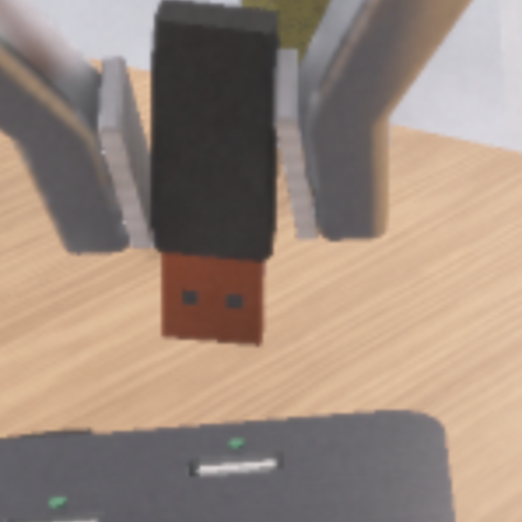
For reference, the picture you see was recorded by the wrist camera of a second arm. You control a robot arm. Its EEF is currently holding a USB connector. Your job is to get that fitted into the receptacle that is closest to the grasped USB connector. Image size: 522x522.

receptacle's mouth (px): (235, 464)
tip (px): (213, 335)
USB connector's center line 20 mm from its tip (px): (215, 178)
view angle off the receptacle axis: 63°
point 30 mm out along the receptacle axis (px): (198, 241)
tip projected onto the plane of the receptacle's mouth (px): (233, 458)
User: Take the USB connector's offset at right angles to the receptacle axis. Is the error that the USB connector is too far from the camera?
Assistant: Yes
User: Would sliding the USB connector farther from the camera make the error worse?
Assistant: Yes
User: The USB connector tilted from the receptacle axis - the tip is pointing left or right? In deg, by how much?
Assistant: 9° left
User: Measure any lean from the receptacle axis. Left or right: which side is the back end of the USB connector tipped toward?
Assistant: Right
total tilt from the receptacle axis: 9°
